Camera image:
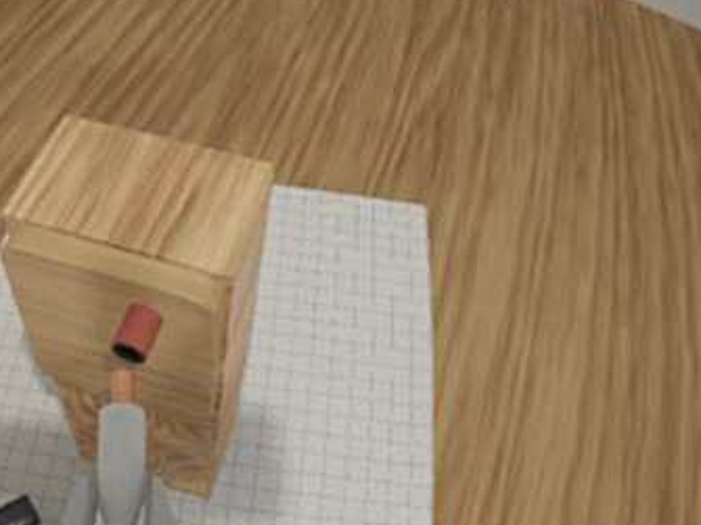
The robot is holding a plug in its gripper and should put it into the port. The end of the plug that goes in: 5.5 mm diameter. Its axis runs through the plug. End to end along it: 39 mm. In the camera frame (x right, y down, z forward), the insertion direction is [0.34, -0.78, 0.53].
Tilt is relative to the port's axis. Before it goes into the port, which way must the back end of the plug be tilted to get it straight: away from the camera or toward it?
The back end must be tilted 6° away from the camera.

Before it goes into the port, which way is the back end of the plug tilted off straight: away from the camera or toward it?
The back end is tilted 6° toward the camera.

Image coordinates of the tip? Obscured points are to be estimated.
[123, 371]

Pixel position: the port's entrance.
[128, 353]

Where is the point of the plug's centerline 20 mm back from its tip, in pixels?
[121, 448]

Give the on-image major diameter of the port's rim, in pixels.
23

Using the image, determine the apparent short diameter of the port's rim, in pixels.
10

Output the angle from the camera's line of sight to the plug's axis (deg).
62

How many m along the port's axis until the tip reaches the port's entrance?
0.0062 m

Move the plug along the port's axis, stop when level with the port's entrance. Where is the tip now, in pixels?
[132, 350]
